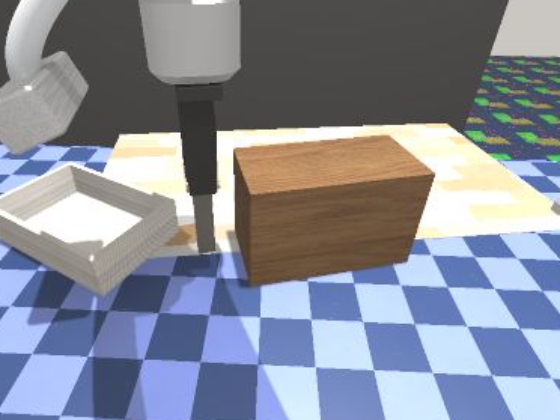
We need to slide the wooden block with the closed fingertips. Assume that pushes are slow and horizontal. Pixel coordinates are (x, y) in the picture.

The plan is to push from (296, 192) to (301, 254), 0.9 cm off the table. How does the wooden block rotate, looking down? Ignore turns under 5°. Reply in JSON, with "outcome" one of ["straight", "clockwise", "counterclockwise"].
{"outcome": "counterclockwise"}
